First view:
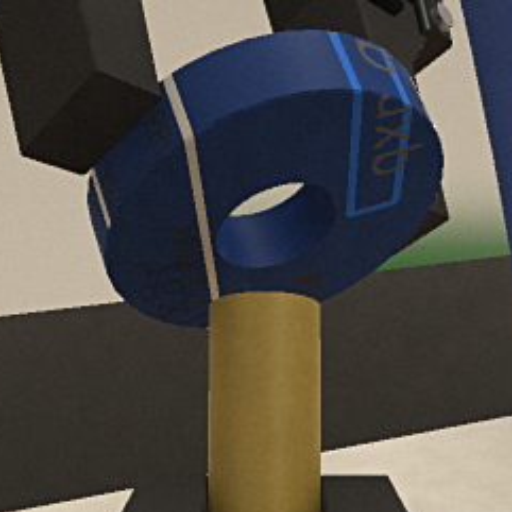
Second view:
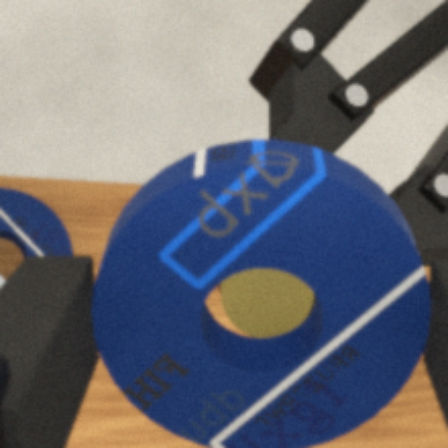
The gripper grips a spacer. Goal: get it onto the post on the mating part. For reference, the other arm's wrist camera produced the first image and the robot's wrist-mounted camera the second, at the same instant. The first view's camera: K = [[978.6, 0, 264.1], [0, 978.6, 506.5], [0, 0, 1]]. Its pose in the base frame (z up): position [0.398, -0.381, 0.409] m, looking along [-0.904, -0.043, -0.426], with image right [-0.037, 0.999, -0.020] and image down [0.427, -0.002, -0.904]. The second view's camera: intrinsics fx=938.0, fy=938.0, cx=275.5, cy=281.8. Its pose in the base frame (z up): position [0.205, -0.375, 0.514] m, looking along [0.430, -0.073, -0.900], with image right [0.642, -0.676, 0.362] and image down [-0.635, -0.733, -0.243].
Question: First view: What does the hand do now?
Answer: Tilt the spacer's back end 18° to the right and 17° toward the viewer, pivoting on its leading end. Shift the spacer 2 mm to the left. Then guide it straight on.
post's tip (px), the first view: (264, 307)
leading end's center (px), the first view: (277, 227)
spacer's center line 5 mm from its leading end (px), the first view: (266, 198)
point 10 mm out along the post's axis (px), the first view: (264, 234)
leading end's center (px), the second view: (261, 289)
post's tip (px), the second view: (267, 292)
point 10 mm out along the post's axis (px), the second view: (267, 299)
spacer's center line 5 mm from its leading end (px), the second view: (261, 306)
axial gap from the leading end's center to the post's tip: 11 mm
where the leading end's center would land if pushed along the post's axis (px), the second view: (261, 282)
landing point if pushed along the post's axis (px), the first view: (277, 306)

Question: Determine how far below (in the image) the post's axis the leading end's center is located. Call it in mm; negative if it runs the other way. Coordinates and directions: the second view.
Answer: -2

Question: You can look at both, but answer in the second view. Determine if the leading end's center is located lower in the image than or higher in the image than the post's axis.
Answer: higher
